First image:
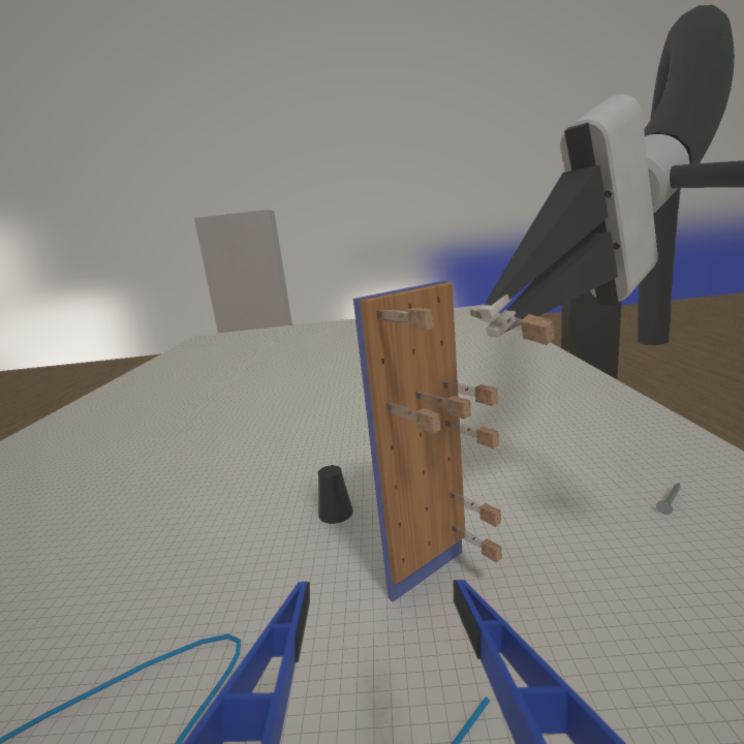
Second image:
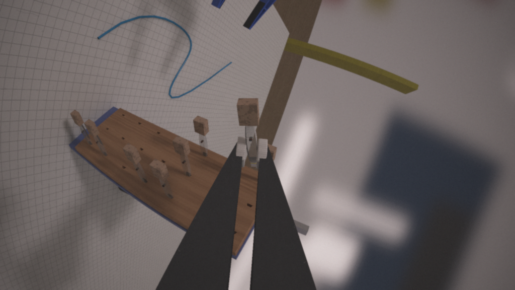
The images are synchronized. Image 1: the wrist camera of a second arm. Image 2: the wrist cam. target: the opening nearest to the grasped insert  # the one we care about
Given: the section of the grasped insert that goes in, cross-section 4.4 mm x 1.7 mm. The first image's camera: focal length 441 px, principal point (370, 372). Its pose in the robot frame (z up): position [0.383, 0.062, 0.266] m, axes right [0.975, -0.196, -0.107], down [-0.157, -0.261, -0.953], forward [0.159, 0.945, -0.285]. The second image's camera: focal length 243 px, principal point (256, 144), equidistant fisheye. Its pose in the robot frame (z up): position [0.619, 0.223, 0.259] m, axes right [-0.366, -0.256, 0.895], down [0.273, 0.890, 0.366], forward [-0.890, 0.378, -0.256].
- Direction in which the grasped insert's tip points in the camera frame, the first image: [-0.61, -0.31, 0.73]

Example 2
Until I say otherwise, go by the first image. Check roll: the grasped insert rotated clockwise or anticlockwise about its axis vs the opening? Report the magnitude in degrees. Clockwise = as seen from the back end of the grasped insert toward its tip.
Can't tell exactly from this view: probably between 10 deg anticlockwise and 58 deg anticlockwise. A closer look or another angle would help.
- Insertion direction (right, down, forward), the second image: [-0.07, 0.68, 0.73]

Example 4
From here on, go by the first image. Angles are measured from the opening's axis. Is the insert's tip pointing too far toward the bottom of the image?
No

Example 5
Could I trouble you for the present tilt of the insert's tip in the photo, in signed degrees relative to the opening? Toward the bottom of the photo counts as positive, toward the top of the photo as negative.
-8°
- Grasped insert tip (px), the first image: (471, 311)
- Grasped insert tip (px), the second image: (253, 165)
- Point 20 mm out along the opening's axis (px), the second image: (250, 192)
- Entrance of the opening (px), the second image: (249, 205)
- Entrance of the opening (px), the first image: (410, 307)
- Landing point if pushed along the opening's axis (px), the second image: (250, 204)
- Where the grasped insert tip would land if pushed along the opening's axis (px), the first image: (408, 307)
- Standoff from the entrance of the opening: 52.2 mm
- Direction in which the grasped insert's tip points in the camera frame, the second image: [0.06, 0.73, 0.68]
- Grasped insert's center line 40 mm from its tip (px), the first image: (533, 328)
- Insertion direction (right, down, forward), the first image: [-0.60, -0.17, 0.78]

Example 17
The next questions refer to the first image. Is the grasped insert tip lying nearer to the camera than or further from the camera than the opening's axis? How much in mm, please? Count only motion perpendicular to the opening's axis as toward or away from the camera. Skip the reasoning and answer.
Nearer, 1.1 mm

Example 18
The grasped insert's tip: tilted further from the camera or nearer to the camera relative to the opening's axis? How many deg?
Nearer, 1 deg

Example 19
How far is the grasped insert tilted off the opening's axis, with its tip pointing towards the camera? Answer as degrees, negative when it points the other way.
1
